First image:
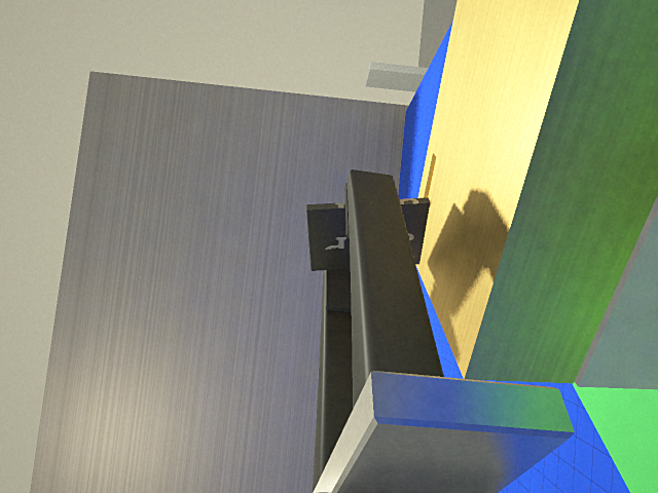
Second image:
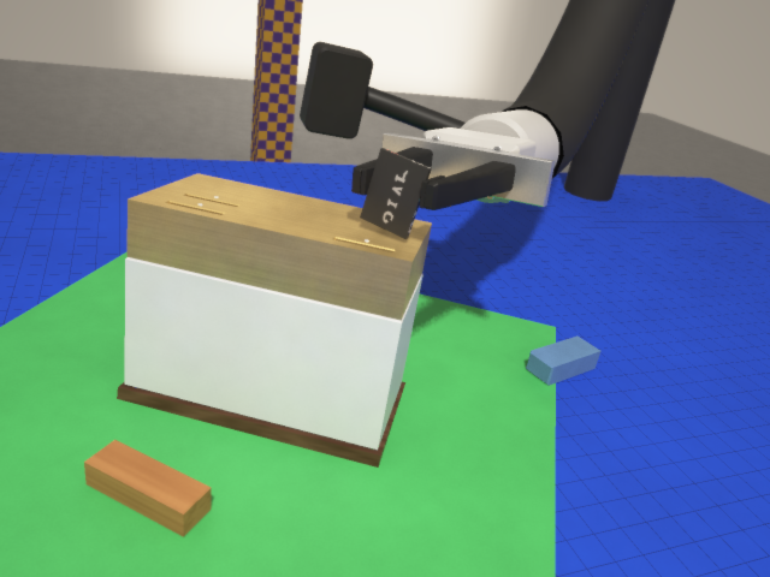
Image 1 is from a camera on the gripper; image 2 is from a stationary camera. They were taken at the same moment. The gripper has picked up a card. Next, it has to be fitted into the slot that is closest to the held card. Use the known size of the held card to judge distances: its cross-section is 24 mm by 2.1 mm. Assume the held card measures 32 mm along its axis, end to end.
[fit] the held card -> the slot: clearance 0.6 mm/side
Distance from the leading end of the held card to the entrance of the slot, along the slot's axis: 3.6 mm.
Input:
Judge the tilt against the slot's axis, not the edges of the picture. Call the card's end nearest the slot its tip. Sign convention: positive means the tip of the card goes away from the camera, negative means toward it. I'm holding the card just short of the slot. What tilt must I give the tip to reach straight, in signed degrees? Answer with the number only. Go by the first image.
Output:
3
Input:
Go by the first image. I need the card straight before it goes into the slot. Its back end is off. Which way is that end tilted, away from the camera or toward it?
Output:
Away from the camera.
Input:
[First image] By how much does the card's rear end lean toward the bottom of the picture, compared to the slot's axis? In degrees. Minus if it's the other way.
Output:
7
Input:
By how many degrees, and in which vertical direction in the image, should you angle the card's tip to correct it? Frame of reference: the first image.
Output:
7° down
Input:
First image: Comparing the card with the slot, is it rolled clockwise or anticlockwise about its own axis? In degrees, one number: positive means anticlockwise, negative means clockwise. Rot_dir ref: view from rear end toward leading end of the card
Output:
-18
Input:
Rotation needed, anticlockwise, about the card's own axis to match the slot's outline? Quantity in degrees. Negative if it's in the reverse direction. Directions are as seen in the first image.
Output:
18
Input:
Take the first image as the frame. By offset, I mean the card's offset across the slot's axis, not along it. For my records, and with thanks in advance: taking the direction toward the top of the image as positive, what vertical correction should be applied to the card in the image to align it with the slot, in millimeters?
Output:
+10.6 mm
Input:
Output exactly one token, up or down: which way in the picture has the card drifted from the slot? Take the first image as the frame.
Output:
down
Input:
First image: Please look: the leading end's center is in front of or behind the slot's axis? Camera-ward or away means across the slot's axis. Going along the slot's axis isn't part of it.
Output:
in front
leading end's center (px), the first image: (424, 232)
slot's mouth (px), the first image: (426, 196)
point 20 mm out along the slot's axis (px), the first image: (360, 191)
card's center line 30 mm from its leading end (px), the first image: (315, 239)
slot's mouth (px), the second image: (363, 244)
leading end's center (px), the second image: (383, 228)
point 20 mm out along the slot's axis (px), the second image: (371, 197)
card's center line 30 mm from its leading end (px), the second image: (404, 162)
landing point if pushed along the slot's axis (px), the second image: (382, 236)
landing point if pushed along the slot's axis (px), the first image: (436, 233)
